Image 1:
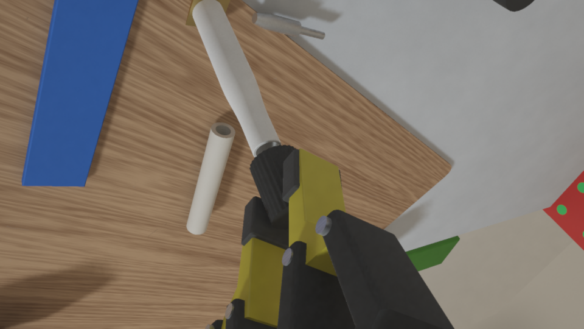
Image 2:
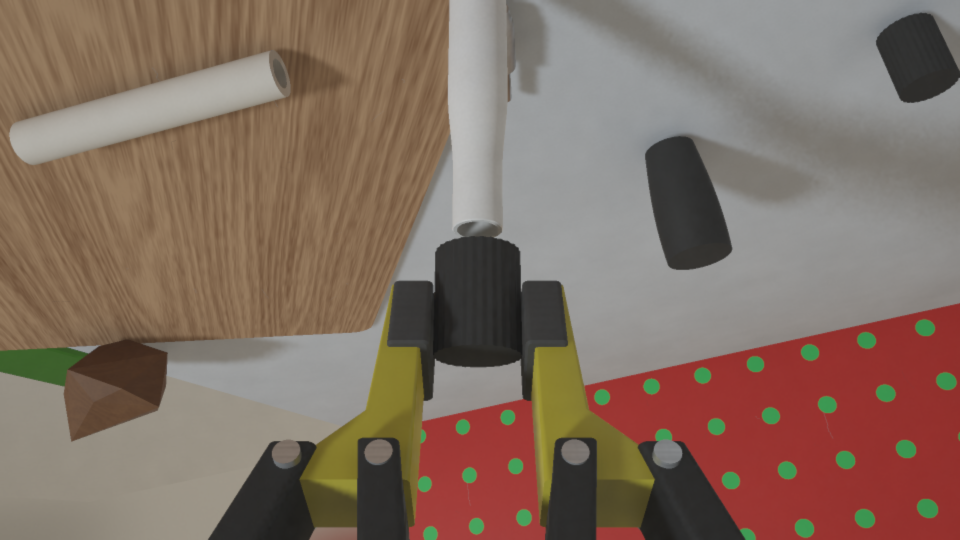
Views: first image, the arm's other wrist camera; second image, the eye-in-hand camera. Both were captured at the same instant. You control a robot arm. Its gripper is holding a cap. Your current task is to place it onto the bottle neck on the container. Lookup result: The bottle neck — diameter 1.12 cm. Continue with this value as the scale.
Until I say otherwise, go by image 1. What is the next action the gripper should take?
It's lined up and straight, so guide it straight on.
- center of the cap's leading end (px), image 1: (273, 161)
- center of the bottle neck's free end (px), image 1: (267, 150)
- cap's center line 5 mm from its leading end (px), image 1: (278, 172)
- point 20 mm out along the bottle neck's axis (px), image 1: (286, 194)
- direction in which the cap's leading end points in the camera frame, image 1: [-0.36, -0.79, 0.50]
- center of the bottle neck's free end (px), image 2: (477, 230)
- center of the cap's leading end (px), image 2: (477, 253)
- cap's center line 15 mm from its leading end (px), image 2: (477, 319)
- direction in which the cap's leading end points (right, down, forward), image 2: [0.00, -0.93, 0.37]
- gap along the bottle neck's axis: 5.2 mm
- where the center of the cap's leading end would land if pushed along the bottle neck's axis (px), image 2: (477, 231)
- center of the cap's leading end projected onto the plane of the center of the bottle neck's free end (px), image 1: (269, 150)
